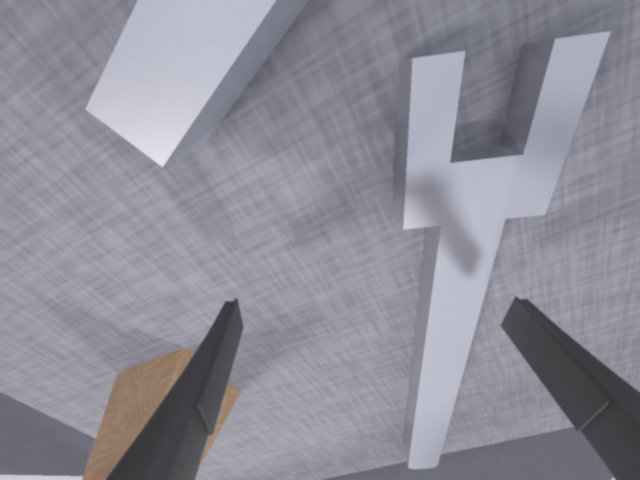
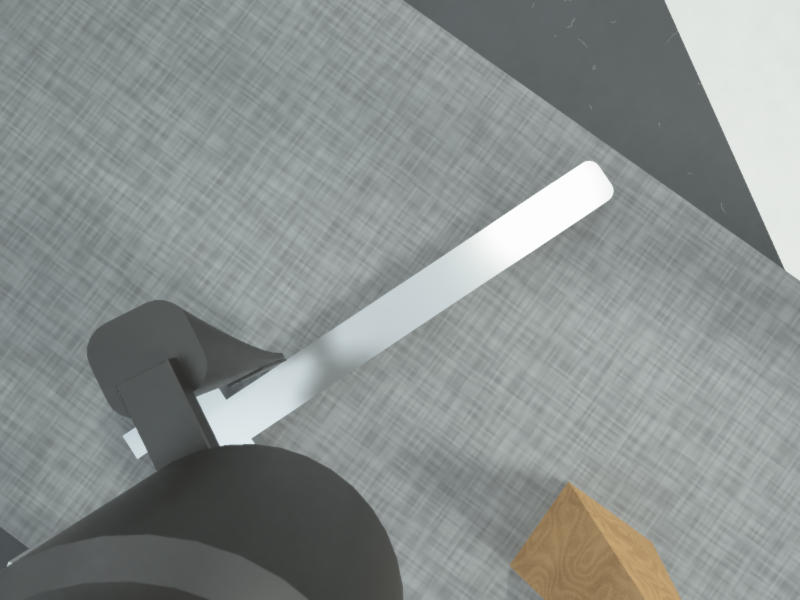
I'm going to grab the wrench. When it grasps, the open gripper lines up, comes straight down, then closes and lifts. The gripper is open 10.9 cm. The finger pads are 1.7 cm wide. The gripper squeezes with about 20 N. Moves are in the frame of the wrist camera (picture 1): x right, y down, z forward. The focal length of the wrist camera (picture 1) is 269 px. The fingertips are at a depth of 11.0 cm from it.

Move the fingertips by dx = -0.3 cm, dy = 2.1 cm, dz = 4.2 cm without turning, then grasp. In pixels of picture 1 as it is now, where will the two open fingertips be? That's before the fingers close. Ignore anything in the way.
(258, 330) and (450, 329)

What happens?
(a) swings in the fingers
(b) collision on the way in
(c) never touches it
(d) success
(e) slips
b

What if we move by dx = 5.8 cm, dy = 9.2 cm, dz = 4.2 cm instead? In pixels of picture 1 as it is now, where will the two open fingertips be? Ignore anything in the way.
(365, 455) and (557, 453)

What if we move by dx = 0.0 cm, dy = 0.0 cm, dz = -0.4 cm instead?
(237, 316) and (514, 314)
